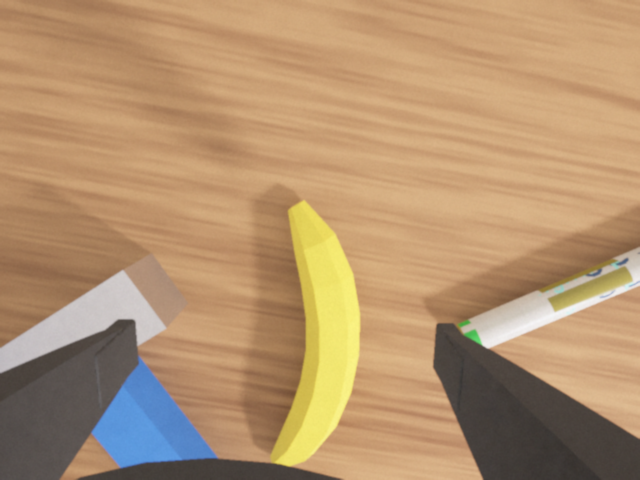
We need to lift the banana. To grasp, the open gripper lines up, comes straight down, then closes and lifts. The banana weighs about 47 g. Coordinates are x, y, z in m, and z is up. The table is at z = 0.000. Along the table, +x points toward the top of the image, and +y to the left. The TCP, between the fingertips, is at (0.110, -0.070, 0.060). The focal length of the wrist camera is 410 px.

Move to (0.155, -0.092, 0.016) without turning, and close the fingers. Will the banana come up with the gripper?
No.
